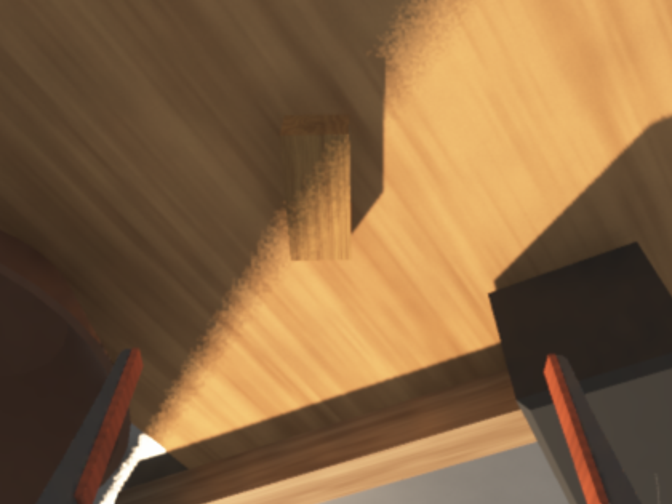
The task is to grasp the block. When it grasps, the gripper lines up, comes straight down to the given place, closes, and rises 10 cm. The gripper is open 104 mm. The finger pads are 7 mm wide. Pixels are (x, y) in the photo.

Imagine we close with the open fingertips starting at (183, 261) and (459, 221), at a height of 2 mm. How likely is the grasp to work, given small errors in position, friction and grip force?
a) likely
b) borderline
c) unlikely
b
